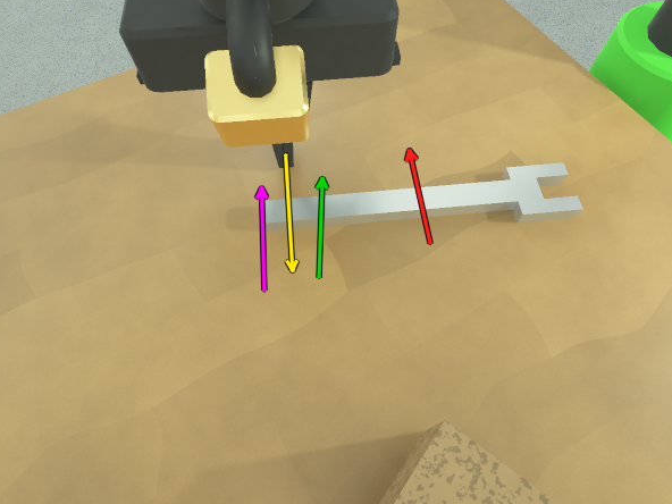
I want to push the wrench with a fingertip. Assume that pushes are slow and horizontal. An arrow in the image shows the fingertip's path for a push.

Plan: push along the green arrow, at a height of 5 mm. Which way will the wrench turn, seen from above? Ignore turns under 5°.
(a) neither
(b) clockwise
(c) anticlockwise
b
